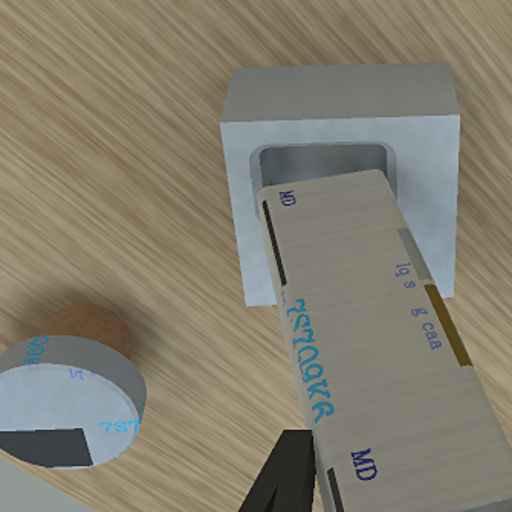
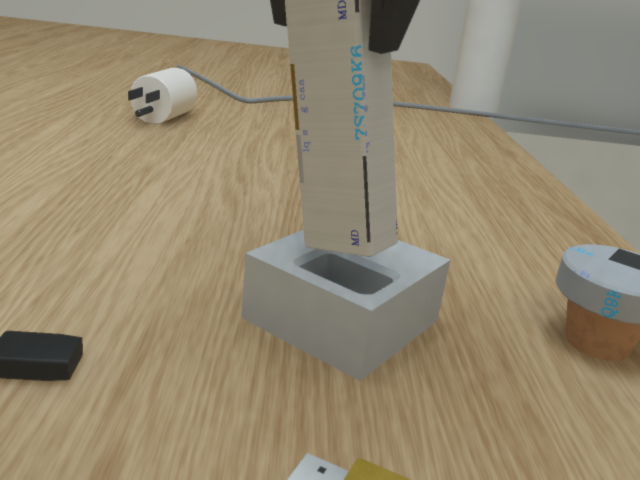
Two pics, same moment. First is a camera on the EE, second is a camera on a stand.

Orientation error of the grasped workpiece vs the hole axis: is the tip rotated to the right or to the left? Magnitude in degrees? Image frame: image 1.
13° left

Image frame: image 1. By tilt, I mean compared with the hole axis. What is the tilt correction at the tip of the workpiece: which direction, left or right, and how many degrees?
Right, 13°

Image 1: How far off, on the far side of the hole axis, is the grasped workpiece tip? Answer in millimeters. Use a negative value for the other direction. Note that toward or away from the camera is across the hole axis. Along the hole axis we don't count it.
+0.5

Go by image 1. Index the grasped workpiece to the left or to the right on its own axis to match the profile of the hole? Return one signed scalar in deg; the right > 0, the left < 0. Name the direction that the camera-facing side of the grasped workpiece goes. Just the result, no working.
0
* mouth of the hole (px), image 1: (325, 185)
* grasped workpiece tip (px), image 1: (323, 210)
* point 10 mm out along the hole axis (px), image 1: (323, 213)
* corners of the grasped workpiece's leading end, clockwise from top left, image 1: (256, 187), (383, 166), (384, 232), (264, 253)
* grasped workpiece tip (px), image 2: (351, 244)
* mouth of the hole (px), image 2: (346, 268)
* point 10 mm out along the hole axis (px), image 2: (350, 240)
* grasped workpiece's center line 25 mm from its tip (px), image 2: (346, 168)
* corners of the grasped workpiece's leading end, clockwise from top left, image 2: (302, 247), (333, 233), (400, 242), (371, 257)
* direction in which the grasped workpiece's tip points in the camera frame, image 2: [0.07, 0.96, 0.28]
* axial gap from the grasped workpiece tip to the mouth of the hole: 8.5 mm
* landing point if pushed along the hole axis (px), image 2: (347, 268)
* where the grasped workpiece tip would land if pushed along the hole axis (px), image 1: (324, 187)
